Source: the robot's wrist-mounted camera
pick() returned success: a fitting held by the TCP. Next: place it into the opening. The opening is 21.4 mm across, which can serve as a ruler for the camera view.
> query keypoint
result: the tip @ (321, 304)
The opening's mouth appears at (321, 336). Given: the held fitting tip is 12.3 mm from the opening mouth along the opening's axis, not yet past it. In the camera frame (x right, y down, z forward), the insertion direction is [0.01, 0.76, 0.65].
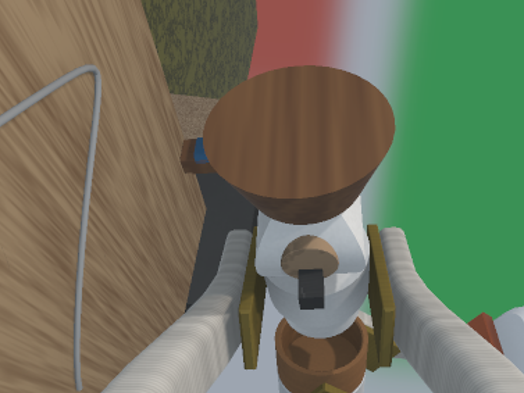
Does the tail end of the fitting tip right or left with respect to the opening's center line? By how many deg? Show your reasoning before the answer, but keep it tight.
Tip at (321, 304)
50 mm back along its center line: (303, 164)
If it were straight, that would be at (321, 124)
The difference has a component of 17.4 px left
At about 5.48 px/mm, that's 17.4 / 5.48 = 3.2 mm
Its tail end leans asin(3.2 / 50) = 4° that way, so its tip points right
Answer: Left, 4°
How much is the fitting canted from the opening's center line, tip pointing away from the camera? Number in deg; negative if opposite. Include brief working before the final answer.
Tip at (321, 304)
50 mm back along its center line: (303, 164)
If it were straight, that would be at (321, 124)
The difference has a component of 32.9 px towards the camera
At about 2.82 px/mm, that's 32.9 / 2.82 = 11.7 mm
Its tail end leans asin(11.7 / 50) = 14° that way, so its tip points away from the camera
Answer: 14
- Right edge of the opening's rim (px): (361, 336)
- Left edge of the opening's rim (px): (281, 336)
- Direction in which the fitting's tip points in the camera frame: [0.07, 0.59, 0.81]
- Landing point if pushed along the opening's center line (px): (321, 336)
